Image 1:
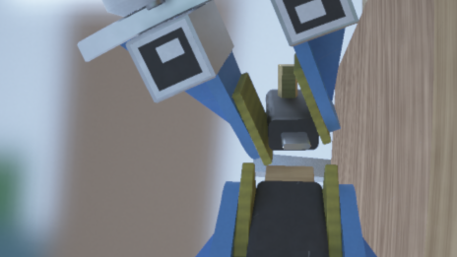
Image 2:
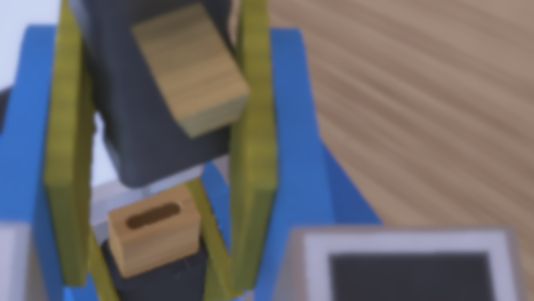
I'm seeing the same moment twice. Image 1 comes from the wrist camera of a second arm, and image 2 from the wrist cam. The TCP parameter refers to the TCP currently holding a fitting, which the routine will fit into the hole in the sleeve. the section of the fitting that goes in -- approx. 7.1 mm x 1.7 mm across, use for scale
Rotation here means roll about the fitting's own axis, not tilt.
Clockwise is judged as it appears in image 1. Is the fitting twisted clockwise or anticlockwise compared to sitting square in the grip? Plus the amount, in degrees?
Clockwise, 22 degrees
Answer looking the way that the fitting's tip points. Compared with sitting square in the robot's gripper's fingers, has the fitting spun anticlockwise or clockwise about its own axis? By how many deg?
Anticlockwise, 22 degrees
